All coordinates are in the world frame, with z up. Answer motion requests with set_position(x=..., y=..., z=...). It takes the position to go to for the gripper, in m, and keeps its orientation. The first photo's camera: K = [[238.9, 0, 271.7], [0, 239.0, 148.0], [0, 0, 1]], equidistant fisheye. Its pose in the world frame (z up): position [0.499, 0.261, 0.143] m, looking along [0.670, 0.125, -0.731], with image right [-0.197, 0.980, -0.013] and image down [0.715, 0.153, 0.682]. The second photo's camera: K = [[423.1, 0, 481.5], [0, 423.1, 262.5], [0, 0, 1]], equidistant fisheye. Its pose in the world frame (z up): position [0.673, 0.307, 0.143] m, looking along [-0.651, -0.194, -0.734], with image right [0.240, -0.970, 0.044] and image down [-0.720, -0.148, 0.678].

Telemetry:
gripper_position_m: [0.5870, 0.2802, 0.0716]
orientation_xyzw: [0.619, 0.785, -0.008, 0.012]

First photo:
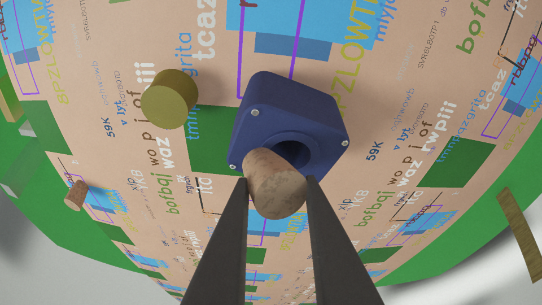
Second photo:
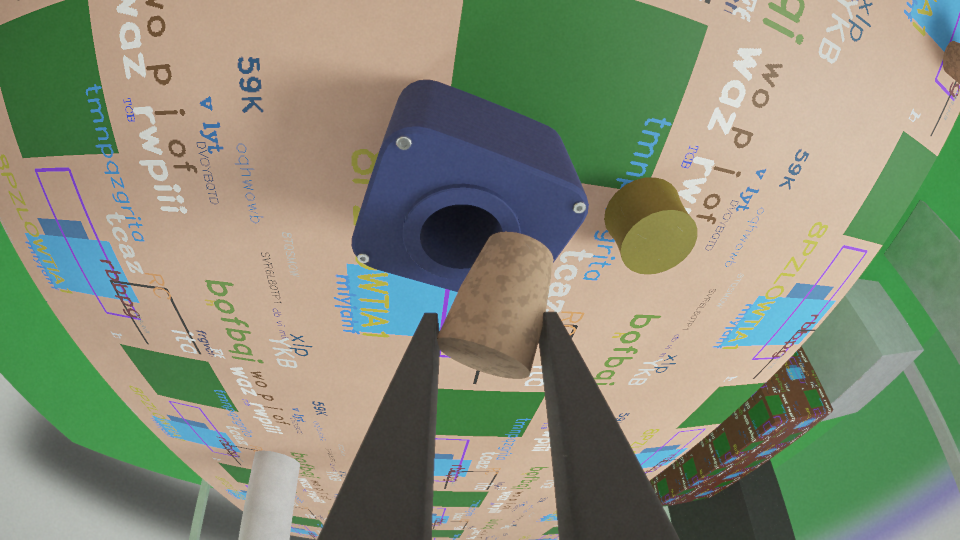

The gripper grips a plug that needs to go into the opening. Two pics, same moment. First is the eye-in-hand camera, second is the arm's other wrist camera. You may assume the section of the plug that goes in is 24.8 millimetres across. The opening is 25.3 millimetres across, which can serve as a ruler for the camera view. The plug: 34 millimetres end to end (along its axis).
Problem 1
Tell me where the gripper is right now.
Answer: [0.5870, 0.2802, 0.0716]
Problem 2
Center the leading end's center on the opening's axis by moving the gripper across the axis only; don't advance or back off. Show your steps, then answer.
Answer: Now at [0.5870, 0.2802, 0.0716]
Move by [-0.0033, 0.0167, 0.0000]
x: 0.5870 - 0.0033 = 0.5837
y: 0.2802 + 0.0167 = 0.2969
z: 0.0716 + 0.0000 = 0.0716
=> set_position(x=0.5837, y=0.2969, z=0.0716)
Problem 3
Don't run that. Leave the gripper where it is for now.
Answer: set_position(x=0.5870, y=0.2802, z=0.0716)
